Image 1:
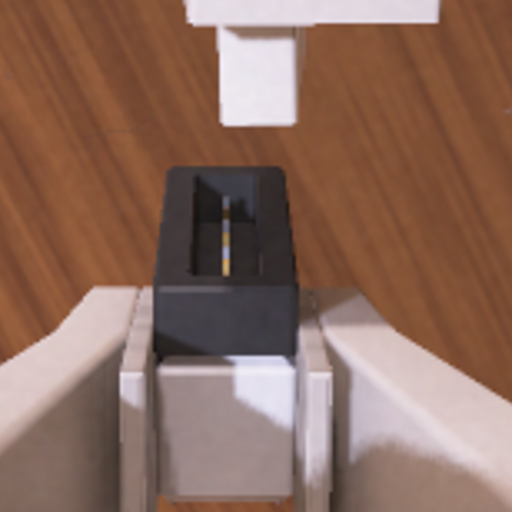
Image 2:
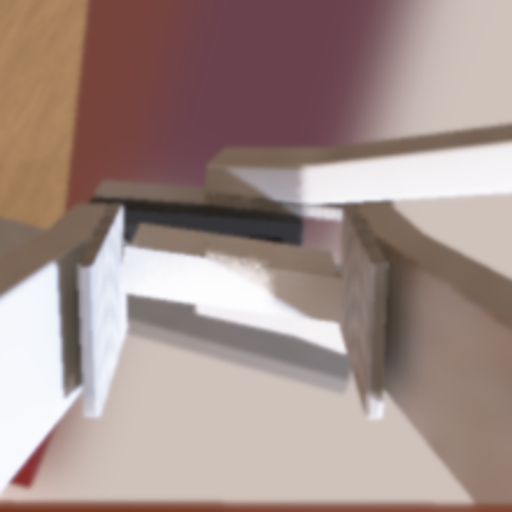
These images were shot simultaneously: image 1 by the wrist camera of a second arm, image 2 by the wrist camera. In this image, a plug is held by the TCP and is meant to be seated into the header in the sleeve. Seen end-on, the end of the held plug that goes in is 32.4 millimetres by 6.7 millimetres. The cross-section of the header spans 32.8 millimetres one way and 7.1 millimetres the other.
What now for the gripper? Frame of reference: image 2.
Turn the plug 4° counterclockwise, as seen from its tail end. Move the plug 7.4 mm left and 3.5 mm down in the image. Then guide it straight in.

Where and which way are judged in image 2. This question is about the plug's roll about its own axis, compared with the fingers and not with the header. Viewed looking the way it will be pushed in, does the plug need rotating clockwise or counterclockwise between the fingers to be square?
counterclockwise
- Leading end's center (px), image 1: (267, 82)
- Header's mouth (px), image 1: (225, 220)
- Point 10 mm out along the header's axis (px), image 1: (225, 127)
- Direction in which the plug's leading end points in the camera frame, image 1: [0.03, 0.91, 0.41]
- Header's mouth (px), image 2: (192, 250)
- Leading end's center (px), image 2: (233, 256)
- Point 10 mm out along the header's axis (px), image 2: (190, 265)
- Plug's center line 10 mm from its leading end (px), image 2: (233, 275)
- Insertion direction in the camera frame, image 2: [0.03, -0.28, 0.96]
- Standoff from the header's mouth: 16.4 mm
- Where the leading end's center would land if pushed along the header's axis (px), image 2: (233, 231)
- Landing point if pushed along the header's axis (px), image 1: (265, 242)
